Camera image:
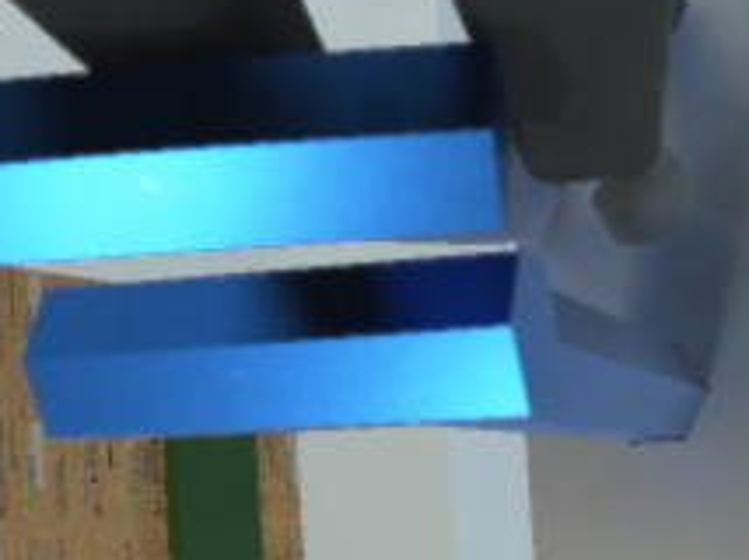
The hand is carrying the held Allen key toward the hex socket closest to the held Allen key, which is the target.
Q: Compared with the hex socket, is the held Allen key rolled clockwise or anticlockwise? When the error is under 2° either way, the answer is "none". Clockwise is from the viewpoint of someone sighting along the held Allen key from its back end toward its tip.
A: none
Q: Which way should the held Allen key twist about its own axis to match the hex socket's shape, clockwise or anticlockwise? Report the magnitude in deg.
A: 0°
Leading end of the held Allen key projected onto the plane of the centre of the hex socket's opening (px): [518, 203]
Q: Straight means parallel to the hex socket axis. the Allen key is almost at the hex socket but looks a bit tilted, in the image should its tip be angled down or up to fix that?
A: its tip should be angled down.
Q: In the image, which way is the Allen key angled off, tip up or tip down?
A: Tip up
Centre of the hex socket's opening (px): [643, 196]
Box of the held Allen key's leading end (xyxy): [469, 158, 553, 238]
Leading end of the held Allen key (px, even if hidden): [511, 198]
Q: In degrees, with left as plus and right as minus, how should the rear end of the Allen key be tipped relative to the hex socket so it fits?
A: +12°
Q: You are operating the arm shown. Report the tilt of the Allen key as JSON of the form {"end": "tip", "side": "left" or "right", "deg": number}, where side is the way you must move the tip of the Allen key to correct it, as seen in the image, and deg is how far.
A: {"end": "tip", "side": "right", "deg": 12}
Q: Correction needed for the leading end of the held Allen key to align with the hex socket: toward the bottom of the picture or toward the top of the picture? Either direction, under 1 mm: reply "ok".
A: ok
